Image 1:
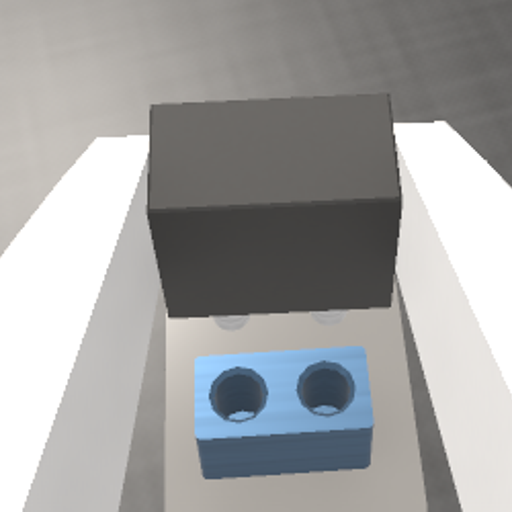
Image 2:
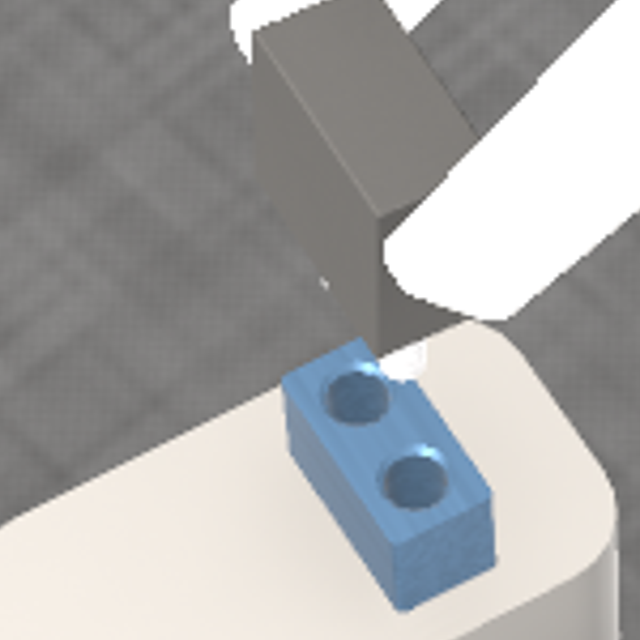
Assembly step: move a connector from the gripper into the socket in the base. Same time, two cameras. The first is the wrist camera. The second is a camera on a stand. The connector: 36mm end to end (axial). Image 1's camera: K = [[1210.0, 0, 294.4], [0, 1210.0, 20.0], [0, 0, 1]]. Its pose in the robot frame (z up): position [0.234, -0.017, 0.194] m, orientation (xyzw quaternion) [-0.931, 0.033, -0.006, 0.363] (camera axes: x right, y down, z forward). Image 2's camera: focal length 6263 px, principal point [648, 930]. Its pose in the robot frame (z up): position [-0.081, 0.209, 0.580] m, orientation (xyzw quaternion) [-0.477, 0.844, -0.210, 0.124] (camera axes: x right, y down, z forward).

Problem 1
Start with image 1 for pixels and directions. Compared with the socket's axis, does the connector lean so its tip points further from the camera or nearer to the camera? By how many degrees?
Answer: Further, 3.3°
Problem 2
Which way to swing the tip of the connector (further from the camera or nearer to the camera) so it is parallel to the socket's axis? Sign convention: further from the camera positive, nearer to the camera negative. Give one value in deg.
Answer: -3.3
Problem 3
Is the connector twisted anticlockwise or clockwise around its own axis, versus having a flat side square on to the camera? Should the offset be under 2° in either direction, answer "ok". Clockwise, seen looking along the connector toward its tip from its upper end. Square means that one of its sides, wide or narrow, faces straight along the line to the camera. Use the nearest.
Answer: ok
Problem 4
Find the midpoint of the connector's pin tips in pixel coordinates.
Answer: [280, 310]
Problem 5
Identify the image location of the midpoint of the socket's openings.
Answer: [282, 391]
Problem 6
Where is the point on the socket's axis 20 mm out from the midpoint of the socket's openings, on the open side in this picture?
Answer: [278, 319]
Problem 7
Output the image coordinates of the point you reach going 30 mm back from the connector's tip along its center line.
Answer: [274, 182]
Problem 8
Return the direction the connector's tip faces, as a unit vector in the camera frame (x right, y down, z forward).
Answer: [0.01, 0.63, 0.77]
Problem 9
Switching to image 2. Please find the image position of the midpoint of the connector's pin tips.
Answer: [373, 317]
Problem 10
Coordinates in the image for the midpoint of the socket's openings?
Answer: [386, 436]
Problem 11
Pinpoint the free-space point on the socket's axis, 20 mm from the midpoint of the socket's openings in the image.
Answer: [377, 327]
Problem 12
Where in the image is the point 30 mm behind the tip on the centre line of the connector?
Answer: [374, 135]
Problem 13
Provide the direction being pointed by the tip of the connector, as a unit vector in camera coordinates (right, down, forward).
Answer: [-0.04, 0.50, 0.87]
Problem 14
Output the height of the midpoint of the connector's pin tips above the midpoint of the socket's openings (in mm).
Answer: 22 mm
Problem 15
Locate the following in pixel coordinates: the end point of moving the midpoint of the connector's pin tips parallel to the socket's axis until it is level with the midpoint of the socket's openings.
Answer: [383, 435]
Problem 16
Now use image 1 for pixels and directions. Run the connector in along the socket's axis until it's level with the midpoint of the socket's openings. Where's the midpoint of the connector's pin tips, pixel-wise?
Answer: [283, 389]
